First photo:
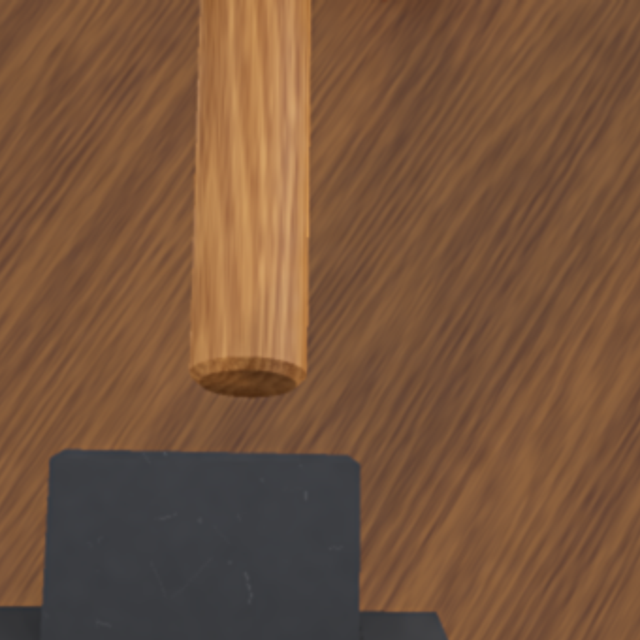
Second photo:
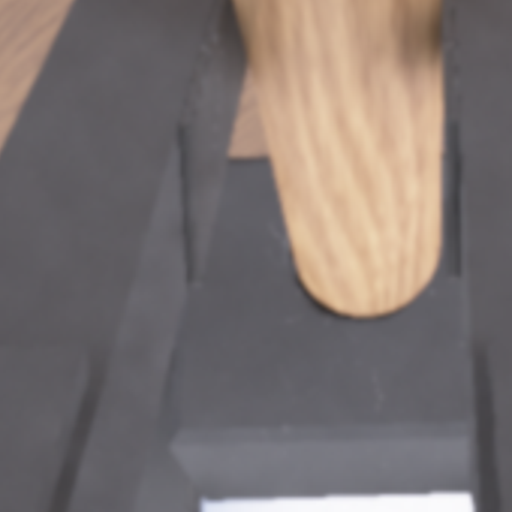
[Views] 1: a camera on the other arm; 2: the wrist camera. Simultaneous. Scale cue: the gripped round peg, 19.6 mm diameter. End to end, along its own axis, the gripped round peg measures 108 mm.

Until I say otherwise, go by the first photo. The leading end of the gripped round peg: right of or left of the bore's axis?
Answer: right

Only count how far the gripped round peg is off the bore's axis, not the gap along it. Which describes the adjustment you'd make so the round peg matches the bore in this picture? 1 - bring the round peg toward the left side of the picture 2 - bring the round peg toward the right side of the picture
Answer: 1
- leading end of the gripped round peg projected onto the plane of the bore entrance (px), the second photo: [371, 278]
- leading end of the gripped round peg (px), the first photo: [247, 384]
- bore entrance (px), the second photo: [360, 247]
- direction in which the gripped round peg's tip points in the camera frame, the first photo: [-0.01, 0.98, -0.18]
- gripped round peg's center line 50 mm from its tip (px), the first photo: [253, 108]
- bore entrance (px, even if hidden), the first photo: [236, 486]
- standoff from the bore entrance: 16.5 mm
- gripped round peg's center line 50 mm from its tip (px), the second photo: [353, 118]
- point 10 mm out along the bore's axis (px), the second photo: [357, 227]
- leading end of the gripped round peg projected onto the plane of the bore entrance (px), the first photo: [246, 480]

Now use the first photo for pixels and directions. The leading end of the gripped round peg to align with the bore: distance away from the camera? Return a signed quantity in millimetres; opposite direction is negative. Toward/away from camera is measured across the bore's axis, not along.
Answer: 4.5

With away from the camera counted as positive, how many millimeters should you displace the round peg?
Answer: 4.5 mm
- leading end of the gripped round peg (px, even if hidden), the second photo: [367, 245]
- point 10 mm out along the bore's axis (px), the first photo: [237, 428]
